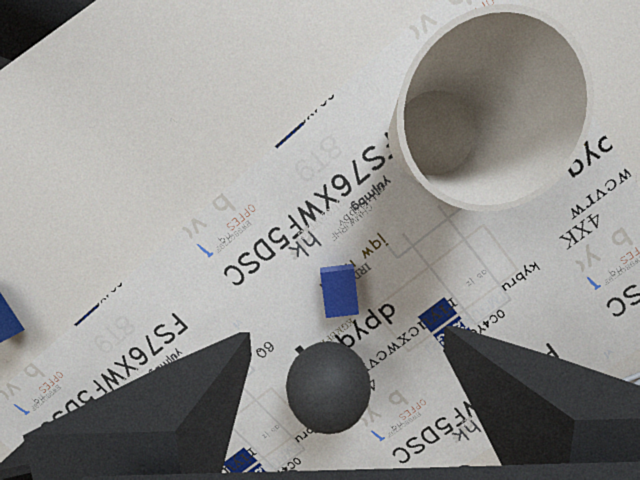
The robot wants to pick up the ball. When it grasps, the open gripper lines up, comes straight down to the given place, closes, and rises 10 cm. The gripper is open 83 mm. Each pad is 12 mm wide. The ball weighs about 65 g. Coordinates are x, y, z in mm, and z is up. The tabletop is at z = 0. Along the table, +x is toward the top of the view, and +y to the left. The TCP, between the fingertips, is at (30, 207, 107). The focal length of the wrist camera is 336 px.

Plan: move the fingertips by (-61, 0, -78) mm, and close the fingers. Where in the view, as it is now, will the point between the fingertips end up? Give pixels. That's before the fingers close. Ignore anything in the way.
(336, 366)

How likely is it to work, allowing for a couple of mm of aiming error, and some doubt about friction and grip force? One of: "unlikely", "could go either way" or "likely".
likely
